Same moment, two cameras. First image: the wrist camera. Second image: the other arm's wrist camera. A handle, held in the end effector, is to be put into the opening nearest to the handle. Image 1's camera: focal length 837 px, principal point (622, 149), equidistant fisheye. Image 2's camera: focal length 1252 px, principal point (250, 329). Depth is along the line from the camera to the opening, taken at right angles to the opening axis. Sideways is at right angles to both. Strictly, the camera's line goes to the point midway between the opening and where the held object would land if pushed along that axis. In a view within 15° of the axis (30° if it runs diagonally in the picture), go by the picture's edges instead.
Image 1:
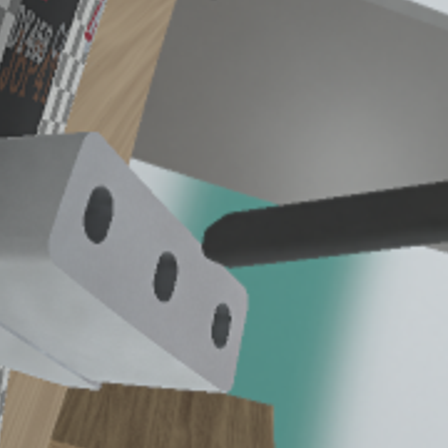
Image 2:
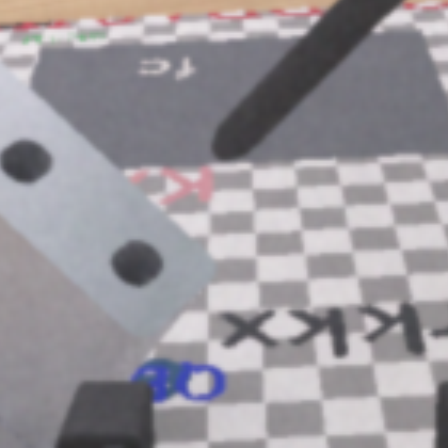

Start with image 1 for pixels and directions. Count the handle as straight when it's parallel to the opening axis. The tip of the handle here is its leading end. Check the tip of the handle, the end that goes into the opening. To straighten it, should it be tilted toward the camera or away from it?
Toward the camera
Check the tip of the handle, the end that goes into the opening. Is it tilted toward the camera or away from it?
Away from it
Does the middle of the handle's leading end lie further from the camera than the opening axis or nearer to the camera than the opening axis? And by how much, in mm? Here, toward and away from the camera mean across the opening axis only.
2.1 mm nearer
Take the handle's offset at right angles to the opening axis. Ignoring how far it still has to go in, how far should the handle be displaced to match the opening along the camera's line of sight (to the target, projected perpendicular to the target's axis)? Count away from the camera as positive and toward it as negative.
+2.1 mm
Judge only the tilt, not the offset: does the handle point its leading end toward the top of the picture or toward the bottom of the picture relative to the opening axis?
Down
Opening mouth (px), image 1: (99, 214)
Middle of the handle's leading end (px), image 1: (209, 243)
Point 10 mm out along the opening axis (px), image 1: (144, 213)
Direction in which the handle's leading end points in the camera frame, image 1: [-0.98, 0.15, 0.12]
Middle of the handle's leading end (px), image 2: (224, 149)
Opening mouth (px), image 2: (137, 263)
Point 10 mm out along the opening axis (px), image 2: (165, 225)
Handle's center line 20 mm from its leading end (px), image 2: (303, 68)
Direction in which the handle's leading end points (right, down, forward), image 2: [-0.54, 0.43, 0.73]
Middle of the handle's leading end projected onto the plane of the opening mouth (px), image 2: (152, 246)
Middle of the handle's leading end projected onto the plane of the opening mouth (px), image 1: (91, 242)
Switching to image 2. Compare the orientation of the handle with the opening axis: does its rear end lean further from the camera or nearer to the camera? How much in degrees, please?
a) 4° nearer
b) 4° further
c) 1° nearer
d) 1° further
a
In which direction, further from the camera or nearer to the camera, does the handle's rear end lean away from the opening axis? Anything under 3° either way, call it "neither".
Nearer
